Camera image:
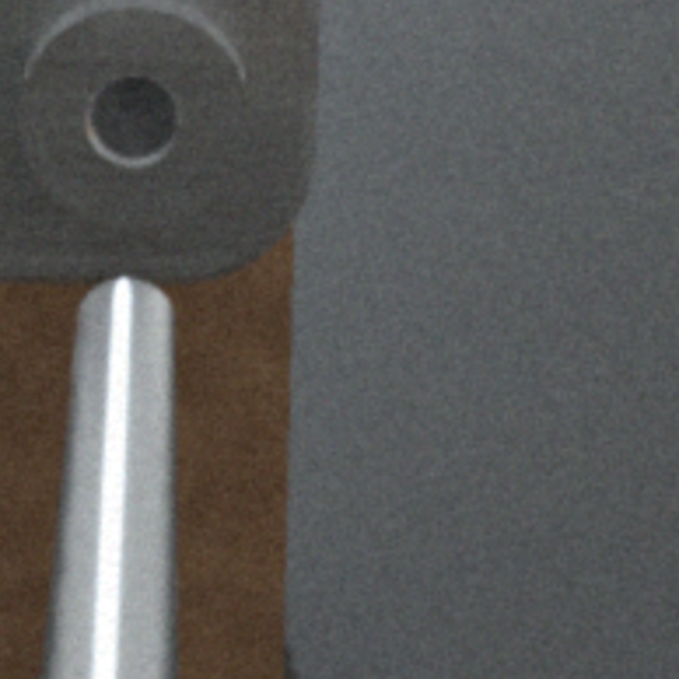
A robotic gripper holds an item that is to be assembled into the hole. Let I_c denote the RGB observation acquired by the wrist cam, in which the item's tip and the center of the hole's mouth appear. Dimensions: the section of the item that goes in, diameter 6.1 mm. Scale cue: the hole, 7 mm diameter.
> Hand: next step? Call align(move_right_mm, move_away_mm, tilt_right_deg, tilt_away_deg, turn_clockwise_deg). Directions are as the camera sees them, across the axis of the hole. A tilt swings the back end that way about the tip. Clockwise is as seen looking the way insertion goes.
align(0.0, 0.4, 0, 0, 0)

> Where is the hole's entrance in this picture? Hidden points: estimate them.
x=134, y=119

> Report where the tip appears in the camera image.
x=125, y=324

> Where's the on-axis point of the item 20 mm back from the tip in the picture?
x=119, y=475

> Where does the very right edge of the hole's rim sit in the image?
x=177, y=121

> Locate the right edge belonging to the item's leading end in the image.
x=175, y=326

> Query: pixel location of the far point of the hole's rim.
x=132, y=160

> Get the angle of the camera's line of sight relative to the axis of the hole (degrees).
18

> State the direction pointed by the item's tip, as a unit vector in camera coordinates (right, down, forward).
[0.03, -0.24, 0.97]

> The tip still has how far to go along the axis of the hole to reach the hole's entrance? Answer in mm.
42.5 mm

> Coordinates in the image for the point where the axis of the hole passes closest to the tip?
x=125, y=331

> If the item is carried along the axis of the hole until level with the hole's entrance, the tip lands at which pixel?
x=134, y=114

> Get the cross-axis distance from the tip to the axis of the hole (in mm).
0.4
